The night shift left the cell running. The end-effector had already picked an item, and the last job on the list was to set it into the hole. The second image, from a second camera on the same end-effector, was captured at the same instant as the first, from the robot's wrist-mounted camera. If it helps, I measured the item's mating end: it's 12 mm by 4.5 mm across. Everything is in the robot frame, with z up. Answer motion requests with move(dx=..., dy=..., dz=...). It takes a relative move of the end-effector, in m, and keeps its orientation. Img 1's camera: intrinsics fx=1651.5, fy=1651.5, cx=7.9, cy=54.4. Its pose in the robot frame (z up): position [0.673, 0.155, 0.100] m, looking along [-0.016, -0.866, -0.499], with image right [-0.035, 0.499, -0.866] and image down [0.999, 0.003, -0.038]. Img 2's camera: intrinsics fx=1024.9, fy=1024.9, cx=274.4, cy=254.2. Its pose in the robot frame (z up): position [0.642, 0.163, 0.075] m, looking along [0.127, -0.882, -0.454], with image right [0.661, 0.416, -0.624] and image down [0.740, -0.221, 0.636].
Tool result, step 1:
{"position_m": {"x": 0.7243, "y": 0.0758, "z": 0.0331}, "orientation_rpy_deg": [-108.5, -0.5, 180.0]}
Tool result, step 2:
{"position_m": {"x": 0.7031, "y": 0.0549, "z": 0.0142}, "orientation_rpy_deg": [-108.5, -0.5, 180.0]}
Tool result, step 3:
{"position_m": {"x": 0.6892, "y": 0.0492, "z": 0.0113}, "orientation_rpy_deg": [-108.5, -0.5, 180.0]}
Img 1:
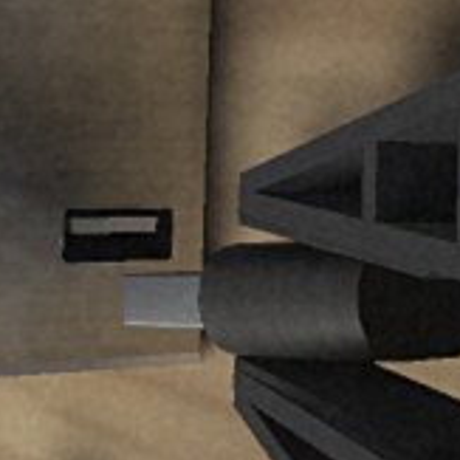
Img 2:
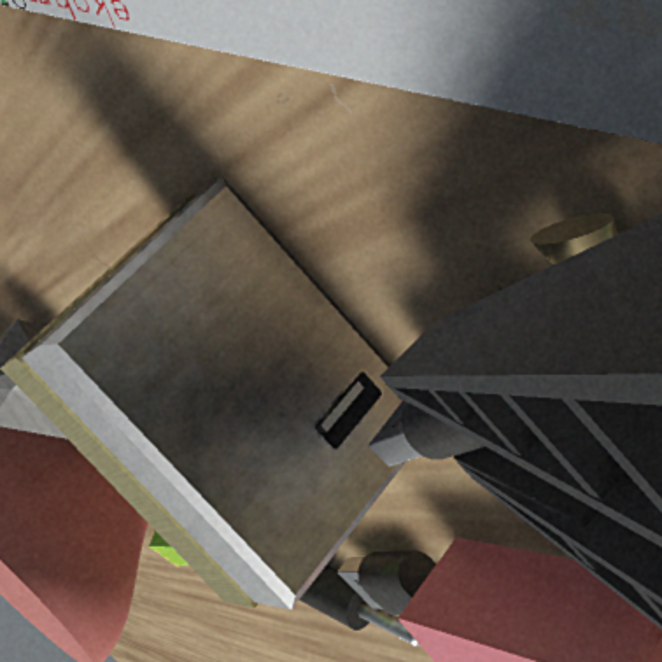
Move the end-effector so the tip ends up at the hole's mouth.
move(dx=-0.0046, dy=-0.0094, dz=0.0001)
